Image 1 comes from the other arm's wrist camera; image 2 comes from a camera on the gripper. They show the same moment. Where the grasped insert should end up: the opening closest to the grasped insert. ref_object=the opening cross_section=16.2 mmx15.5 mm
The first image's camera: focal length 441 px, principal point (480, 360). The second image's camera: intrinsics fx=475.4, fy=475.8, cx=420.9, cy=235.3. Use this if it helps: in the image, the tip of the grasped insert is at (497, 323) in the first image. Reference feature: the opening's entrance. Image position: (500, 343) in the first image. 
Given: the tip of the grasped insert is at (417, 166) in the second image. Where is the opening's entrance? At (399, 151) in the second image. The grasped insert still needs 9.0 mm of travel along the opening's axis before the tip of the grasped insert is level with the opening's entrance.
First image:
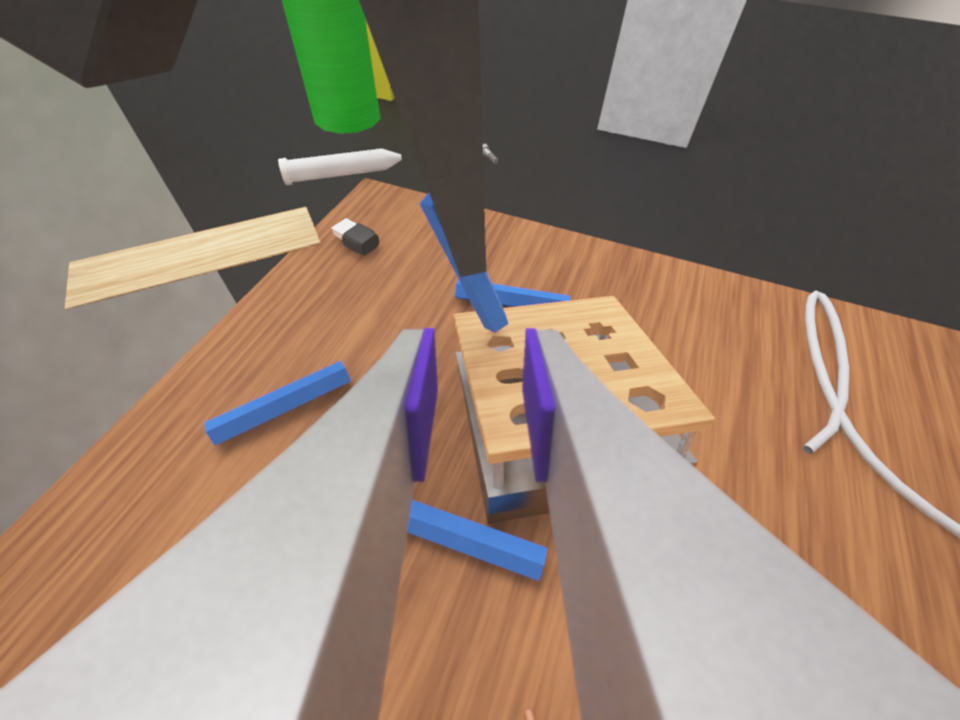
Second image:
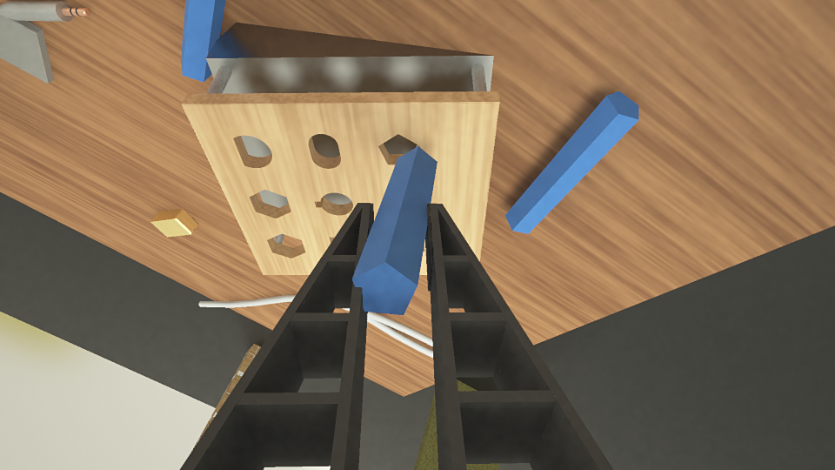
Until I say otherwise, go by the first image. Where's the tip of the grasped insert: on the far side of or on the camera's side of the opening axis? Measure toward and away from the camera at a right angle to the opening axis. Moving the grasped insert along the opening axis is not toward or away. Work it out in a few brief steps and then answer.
The first image: tip at (497, 323), opening at (500, 343)
The second image: tip at (417, 166), opening at (399, 151)
Let g be the gap along the axis, d the offset away from the first image's camera, and s the offset to the right in the first image
s ≈ -2.1 mm
In the first image it looks 11.3 mm out along the axis: 0.81 g + 0.59 d = 11.3
In the second image it looks 6.9 mm across the axis (right is positive): 0.99 d - 0.11 s = 6.9
Solving: g = 9.0 mm, d = 6.7 mm
=> far side

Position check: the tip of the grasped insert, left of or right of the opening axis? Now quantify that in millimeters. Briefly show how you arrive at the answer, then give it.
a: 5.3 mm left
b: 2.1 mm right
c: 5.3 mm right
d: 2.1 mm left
Tip at (497, 323), opening at (500, 343)
Gap along the axis ≈ 9.0 mm
Pushed straight in, it lands at (497, 336)
Its miss has a component of 3.6 px left
Scale that way ≈ 1.75 px/mm
Offset = 3.6 / 1.75 = 2.1 mm
=> d

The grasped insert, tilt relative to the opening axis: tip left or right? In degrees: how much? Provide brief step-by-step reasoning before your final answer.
Tip at (497, 323)
30 mm back along its center line: (477, 282)
If it were straight, that would be at (497, 275)
The difference has a component of 19.8 px left
At about 1.92 px/mm, that's 19.8 / 1.92 = 10.3 mm
Its tail end leans asin(10.3 / 30) = 20° that way, so its tip points right
=> 20 degrees right

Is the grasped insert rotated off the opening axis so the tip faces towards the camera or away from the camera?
away
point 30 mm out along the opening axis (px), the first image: (501, 296)
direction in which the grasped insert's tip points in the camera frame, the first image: [0.37, 0.64, 0.67]
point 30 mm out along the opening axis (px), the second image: (395, 208)
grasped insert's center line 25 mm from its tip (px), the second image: (410, 193)
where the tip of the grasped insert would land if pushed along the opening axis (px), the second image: (417, 150)

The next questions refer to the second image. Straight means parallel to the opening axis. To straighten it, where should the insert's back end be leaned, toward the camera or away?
It should be leaned away from the camera.

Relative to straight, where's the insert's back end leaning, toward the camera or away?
It's leaning toward the camera.
